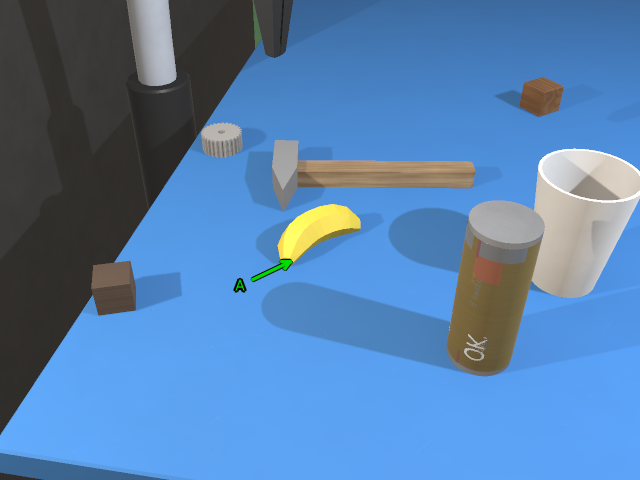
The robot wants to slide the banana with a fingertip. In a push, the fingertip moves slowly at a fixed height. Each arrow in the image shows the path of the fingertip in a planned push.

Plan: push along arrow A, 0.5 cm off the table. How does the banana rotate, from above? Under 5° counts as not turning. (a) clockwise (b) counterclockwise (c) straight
c

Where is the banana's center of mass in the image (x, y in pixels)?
(316, 229)
